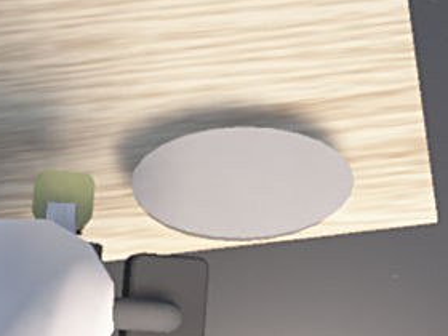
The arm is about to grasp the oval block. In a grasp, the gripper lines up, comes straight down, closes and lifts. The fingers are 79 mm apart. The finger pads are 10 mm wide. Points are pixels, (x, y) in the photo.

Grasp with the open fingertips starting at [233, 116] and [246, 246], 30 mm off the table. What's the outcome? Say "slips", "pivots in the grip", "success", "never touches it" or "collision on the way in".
success
